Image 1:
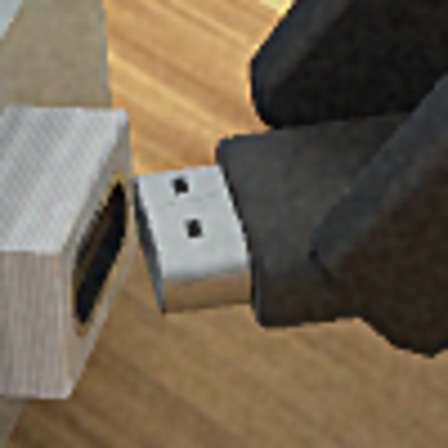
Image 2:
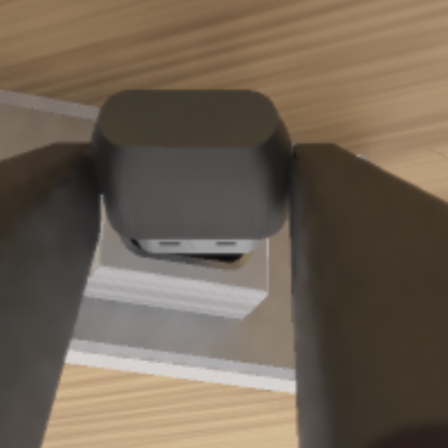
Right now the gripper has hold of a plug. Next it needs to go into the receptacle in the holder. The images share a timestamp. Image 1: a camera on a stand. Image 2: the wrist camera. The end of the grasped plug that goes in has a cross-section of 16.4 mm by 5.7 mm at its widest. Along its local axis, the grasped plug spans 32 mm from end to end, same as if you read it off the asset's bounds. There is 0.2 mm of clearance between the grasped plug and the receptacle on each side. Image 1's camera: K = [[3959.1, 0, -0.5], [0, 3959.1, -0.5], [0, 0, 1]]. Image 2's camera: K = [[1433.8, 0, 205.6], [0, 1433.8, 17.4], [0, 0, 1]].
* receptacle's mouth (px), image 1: (100, 251)
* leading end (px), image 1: (146, 244)
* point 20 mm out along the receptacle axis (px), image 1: (349, 265)
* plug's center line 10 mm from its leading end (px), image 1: (271, 227)
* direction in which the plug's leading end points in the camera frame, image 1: [-0.99, 0.13, -0.06]
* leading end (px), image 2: (199, 233)
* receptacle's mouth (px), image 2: (186, 235)
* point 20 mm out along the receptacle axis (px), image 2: (237, 174)
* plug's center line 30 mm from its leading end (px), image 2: (188, 128)
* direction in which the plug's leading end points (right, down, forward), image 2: [0.04, 0.52, 0.85]
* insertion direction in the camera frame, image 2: [-0.32, 0.49, 0.81]
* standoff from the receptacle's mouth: 3.9 mm
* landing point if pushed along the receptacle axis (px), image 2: (190, 244)
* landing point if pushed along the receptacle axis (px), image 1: (97, 241)
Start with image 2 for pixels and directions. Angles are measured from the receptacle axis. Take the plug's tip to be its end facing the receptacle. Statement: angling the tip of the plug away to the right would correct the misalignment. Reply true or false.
false
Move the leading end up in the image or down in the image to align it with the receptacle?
up
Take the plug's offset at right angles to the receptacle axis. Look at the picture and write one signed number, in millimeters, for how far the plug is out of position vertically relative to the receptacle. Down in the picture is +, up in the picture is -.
+1.2 mm
